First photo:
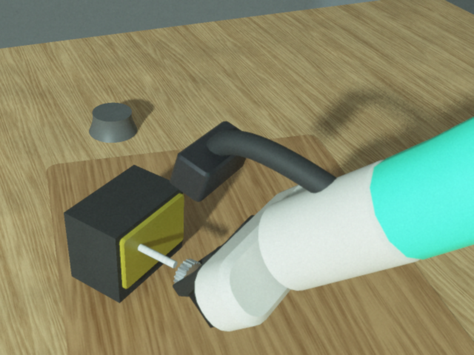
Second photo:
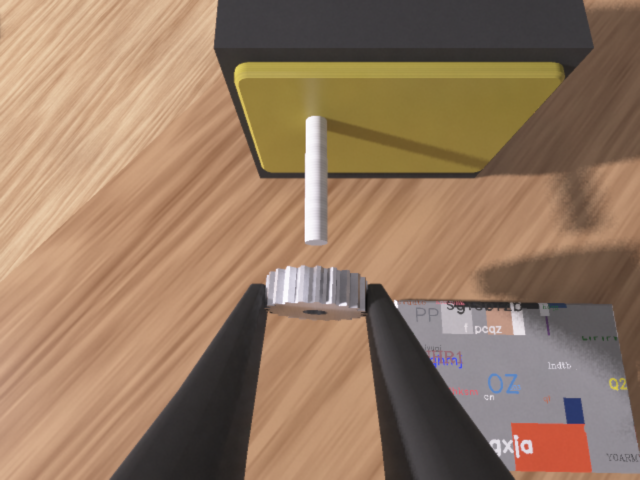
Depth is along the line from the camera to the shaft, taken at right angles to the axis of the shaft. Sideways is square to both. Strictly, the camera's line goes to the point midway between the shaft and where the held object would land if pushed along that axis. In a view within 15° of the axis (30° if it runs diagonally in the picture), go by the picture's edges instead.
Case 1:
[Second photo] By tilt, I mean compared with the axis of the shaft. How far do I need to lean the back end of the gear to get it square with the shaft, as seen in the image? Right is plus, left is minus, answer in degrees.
3°
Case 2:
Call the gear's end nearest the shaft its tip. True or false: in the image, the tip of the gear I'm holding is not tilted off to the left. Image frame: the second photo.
True
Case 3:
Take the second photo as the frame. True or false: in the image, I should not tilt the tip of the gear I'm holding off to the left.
False
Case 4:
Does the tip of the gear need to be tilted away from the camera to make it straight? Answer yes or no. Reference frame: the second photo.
no
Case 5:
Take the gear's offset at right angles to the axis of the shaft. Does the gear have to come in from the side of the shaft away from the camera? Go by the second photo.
Yes
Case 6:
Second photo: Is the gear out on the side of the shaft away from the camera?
Yes
